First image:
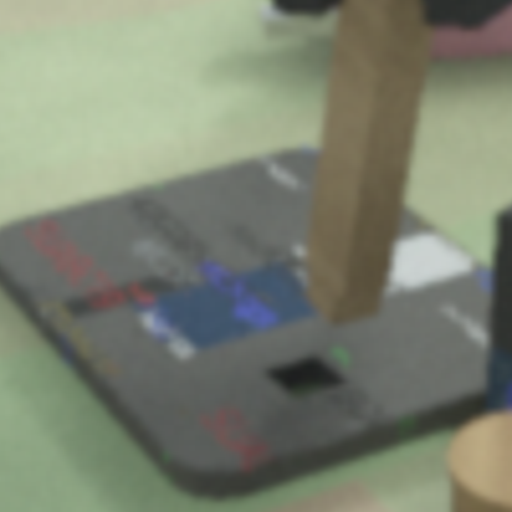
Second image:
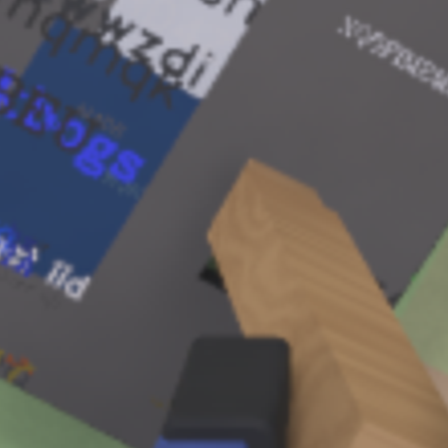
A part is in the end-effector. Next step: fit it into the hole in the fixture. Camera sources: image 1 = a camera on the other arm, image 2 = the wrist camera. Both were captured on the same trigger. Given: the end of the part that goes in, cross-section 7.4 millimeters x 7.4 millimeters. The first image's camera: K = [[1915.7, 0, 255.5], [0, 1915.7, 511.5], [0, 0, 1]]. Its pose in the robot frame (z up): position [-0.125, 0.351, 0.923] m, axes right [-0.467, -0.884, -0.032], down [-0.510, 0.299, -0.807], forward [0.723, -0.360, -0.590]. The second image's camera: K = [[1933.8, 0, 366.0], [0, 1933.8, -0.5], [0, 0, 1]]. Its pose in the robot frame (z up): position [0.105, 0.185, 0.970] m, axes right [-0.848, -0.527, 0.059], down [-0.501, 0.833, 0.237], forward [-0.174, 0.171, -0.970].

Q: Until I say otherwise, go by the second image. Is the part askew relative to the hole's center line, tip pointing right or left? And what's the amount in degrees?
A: 9 degrees left
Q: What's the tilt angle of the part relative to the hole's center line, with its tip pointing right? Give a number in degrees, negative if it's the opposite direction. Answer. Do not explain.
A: -9
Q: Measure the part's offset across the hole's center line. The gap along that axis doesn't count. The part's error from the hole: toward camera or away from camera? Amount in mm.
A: Toward camera, 8.6 mm.
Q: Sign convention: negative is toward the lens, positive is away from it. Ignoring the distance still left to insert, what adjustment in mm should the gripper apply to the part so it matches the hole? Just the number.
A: 8.6
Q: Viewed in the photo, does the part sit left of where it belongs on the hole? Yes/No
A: No
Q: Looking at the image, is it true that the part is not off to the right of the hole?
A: No
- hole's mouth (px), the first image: (305, 376)
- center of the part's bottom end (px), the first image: (341, 307)
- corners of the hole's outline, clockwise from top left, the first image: (263, 370), (317, 354), (347, 382), (292, 399)
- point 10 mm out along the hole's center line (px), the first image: (303, 312)
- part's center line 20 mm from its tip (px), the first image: (361, 179)
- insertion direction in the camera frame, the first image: [0.03, 0.81, 0.59]
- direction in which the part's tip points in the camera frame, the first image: [-0.10, 0.75, 0.65]
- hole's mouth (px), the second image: (254, 263)
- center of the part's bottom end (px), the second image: (263, 205)
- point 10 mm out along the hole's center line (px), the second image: (254, 302)
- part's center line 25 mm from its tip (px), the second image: (310, 304)
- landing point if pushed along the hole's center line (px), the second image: (262, 183)
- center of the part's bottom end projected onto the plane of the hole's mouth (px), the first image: (342, 348)
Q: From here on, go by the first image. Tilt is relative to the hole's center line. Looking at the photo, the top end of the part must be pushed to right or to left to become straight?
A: left
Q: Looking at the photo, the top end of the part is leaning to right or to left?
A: right
